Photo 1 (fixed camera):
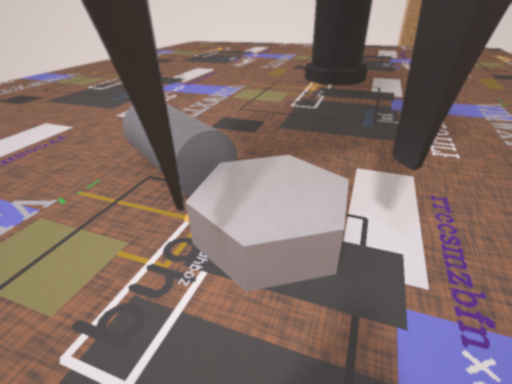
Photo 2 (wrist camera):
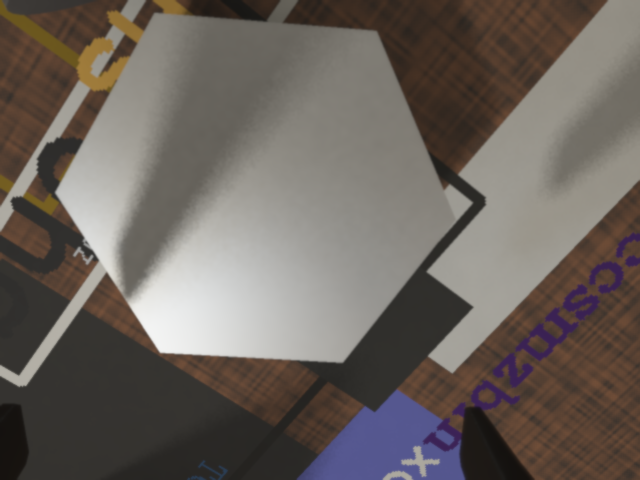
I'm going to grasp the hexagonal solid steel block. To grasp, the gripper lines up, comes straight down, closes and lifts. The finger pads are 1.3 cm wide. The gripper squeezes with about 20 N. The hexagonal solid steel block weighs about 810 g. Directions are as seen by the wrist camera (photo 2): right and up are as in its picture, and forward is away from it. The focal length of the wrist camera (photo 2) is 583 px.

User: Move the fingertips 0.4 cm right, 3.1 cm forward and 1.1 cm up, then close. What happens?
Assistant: It slips out of the fingers as they lift.
